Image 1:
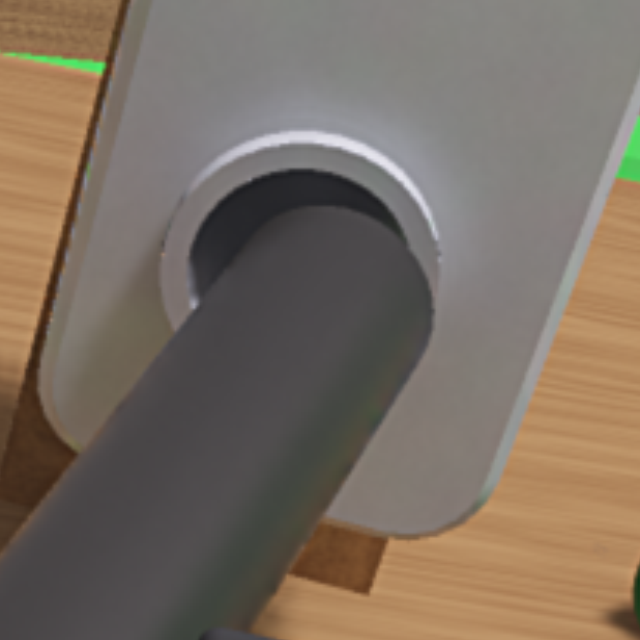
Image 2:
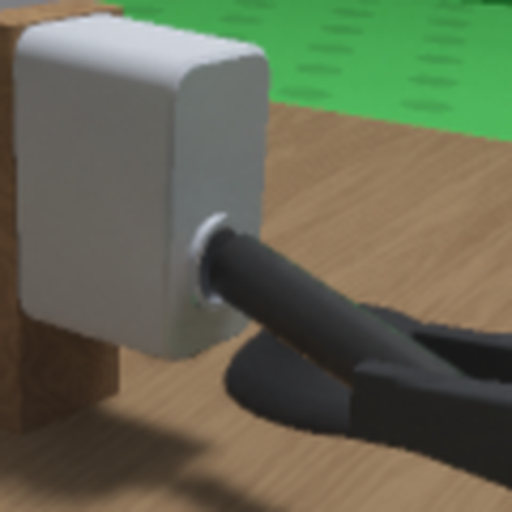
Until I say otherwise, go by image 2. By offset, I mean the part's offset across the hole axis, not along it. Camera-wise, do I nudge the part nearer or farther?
nearer

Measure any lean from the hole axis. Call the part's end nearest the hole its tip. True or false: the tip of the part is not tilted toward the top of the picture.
False

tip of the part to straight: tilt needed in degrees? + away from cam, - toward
-12°
